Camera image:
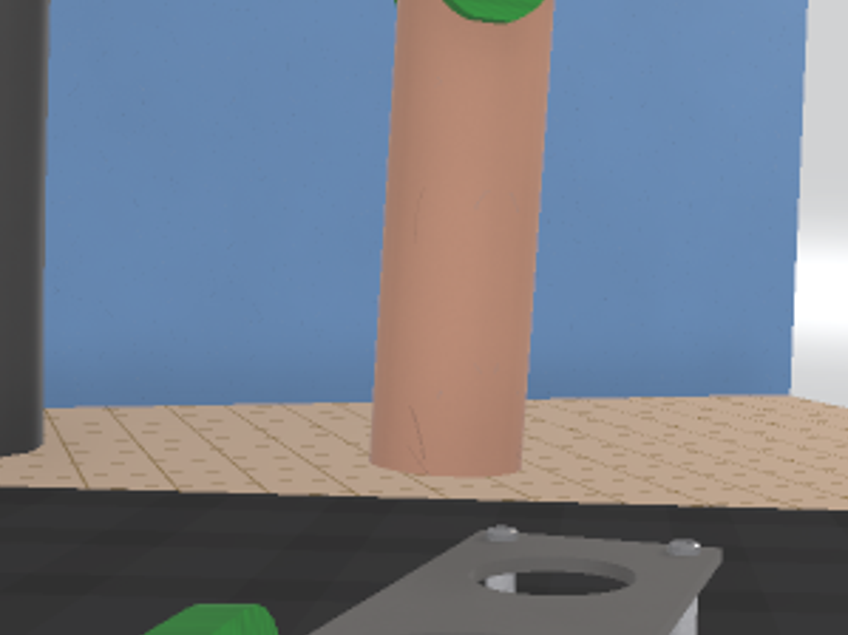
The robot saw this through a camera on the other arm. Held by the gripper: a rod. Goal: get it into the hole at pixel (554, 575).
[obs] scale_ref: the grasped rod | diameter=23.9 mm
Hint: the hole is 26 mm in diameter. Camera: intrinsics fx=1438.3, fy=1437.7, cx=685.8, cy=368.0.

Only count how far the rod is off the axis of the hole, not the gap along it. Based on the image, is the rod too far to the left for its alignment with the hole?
Yes
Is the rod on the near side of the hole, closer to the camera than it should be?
No
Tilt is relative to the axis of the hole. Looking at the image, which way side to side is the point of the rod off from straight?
Left
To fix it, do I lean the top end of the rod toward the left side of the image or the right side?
Left side
